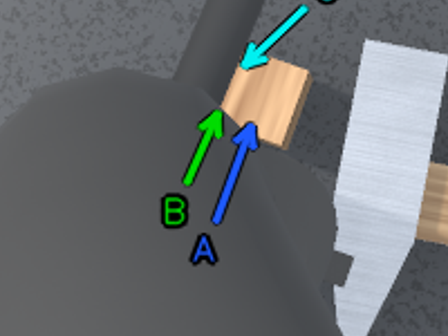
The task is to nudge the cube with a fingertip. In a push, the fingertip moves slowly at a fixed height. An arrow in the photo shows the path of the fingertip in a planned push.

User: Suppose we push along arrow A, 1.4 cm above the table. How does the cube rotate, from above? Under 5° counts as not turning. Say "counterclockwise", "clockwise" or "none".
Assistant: none

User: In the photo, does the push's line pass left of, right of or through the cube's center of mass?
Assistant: Through it

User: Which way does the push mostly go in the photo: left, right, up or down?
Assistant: up
